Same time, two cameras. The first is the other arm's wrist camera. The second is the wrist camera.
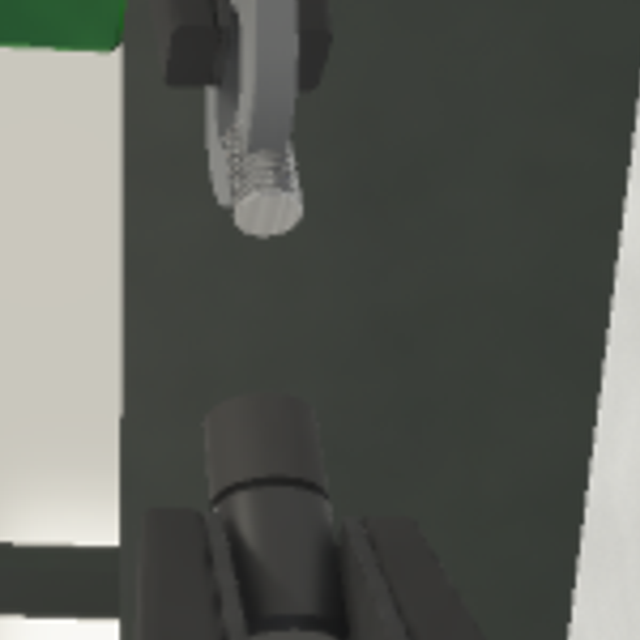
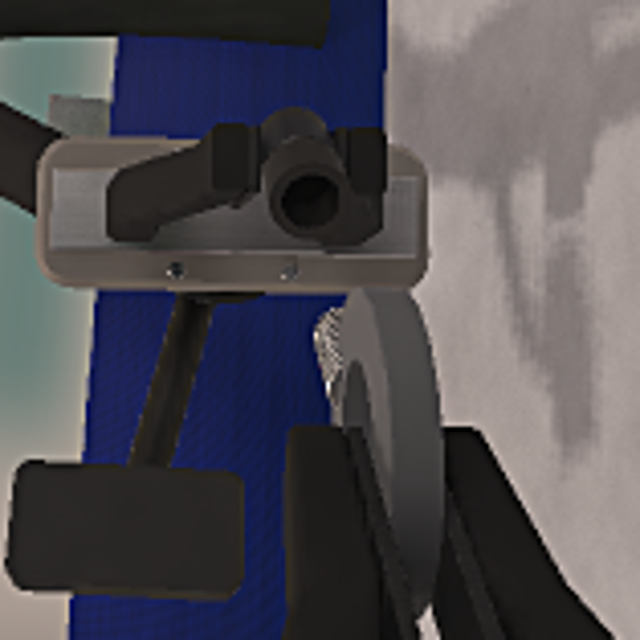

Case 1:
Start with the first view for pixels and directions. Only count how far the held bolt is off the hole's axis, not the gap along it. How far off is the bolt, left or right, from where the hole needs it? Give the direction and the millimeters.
4.8 mm right
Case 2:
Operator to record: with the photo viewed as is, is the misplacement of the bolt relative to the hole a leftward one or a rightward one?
Rightward
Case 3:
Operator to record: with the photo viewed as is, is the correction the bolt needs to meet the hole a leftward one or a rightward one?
Leftward
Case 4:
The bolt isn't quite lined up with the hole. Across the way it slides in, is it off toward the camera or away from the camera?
toward
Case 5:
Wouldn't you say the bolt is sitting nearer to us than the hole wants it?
Yes
